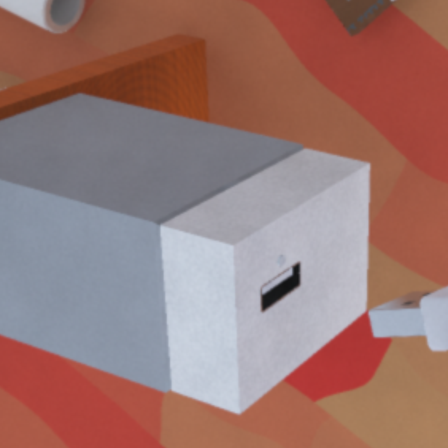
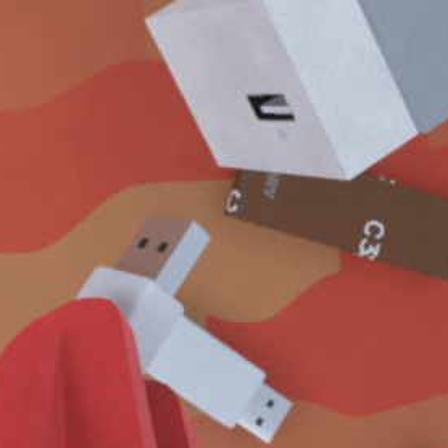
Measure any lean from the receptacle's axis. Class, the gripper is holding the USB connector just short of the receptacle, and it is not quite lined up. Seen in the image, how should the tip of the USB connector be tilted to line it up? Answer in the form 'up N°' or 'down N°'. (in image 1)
up 14°

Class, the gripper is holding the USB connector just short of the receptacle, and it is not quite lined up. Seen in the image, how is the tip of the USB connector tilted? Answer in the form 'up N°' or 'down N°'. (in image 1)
down 14°

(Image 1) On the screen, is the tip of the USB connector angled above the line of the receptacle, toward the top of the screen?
No

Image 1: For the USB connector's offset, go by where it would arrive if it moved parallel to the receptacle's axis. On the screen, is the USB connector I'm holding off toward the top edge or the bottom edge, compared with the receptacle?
top

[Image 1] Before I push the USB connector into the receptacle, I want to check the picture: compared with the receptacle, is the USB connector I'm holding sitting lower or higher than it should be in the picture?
higher

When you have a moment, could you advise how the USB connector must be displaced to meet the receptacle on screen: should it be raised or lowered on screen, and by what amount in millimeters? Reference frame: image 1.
Lowered, 0.8 mm

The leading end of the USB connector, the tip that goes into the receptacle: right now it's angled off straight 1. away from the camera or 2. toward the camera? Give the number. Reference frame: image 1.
1

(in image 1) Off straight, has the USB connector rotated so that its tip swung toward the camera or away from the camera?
Away from the camera

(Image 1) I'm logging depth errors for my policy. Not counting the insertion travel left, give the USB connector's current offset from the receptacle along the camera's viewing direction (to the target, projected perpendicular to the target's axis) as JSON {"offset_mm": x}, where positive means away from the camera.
{"offset_mm": -10.0}

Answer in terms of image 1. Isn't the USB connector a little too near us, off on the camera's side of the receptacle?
Yes

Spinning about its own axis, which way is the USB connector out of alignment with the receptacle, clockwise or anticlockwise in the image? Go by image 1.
It's out clockwise.

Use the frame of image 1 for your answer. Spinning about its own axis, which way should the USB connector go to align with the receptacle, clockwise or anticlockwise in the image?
It should go anticlockwise.

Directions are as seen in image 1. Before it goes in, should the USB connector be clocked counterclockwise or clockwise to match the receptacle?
counterclockwise
